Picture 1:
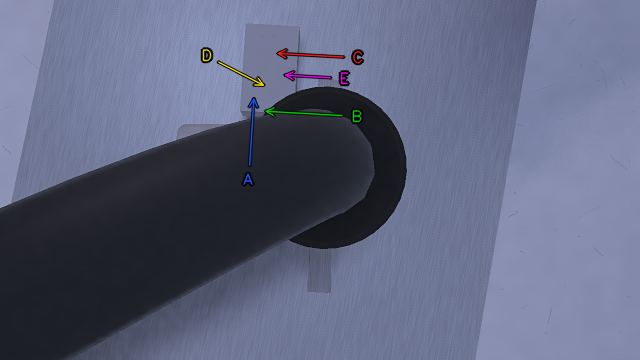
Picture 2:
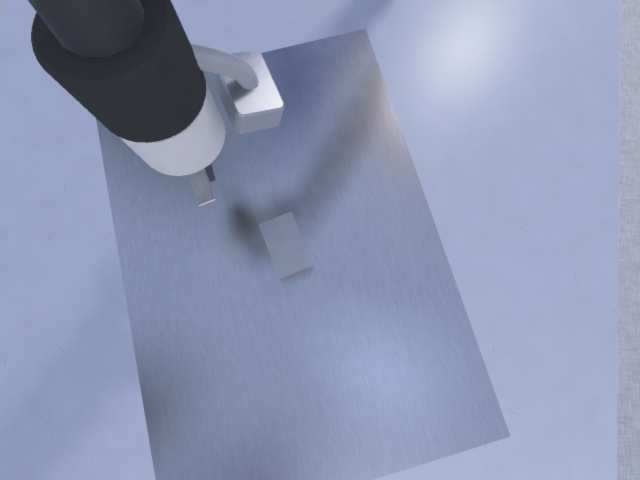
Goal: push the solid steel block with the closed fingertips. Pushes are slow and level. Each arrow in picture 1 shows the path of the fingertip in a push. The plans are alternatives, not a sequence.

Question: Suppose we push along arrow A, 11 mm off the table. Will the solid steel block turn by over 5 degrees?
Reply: Yes.

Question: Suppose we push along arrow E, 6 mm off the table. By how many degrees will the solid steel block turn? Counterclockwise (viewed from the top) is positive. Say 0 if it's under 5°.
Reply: 0

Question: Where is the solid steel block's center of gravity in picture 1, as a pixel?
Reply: [270, 71]
